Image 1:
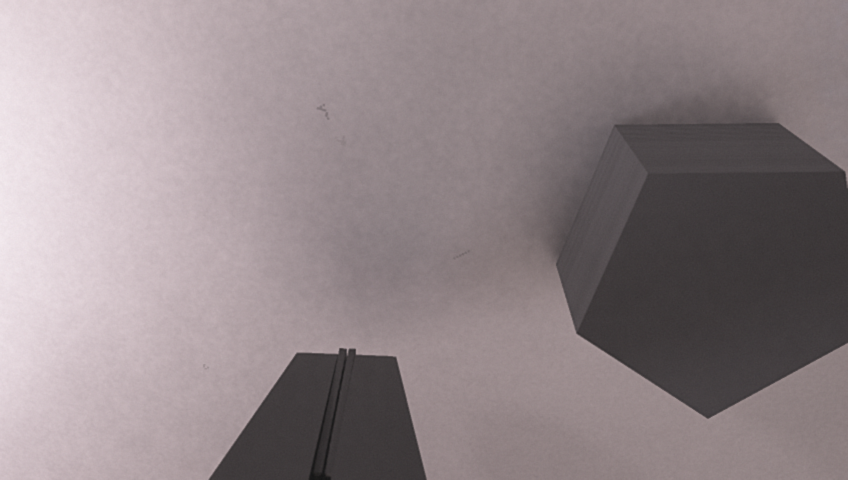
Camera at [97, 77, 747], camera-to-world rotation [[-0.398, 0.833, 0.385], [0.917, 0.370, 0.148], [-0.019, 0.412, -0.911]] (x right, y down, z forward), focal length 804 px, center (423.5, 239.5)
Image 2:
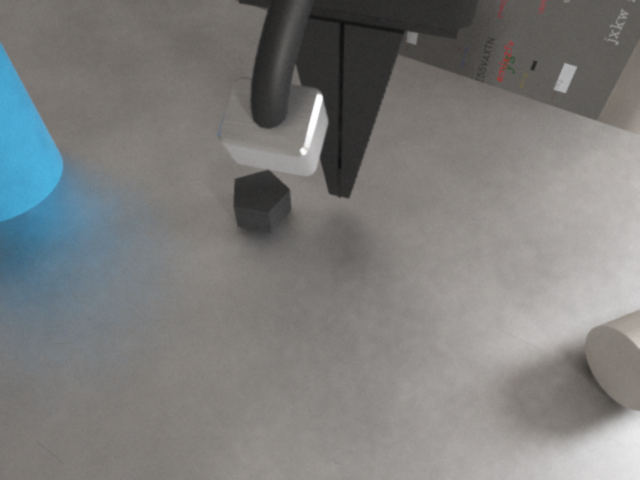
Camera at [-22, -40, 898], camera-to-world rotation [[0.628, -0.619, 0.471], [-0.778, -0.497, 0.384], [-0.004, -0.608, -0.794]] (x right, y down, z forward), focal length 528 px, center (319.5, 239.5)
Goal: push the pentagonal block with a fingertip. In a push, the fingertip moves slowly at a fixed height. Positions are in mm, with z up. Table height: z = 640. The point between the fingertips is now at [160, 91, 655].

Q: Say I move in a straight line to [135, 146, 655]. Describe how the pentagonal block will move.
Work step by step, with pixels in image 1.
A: The push goes from [348, 380] to [789, 380].
In image 1, it goes mostly right.
The center of mass is at [703, 256]. Projected to the push's height, it's at [714, 272].
The push's line passes below the center of mass.
Pushing right, below the center of mass, turns it counterclockwise.
Answer: It slides, and turns counterclockwise by about 30° (seen from above).

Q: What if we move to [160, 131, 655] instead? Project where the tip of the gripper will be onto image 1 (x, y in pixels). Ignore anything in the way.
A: [602, 473]
